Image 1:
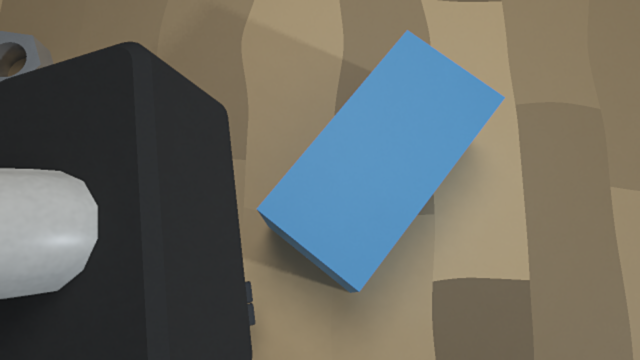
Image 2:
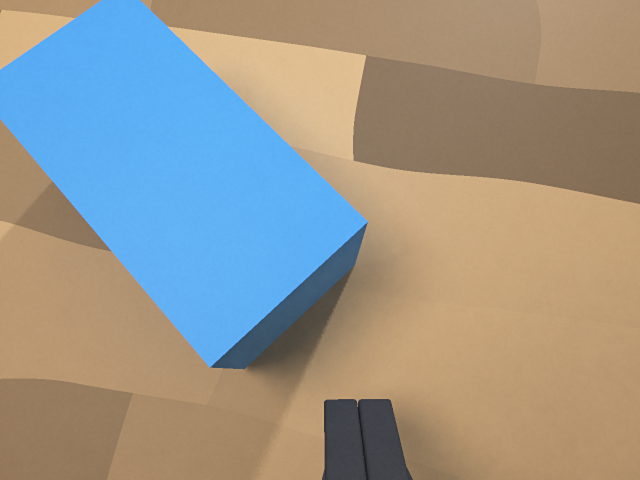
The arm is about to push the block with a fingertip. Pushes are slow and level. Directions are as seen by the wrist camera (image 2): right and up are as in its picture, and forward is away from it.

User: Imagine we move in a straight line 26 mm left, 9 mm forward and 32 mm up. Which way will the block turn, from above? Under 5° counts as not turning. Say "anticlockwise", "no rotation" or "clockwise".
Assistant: no rotation
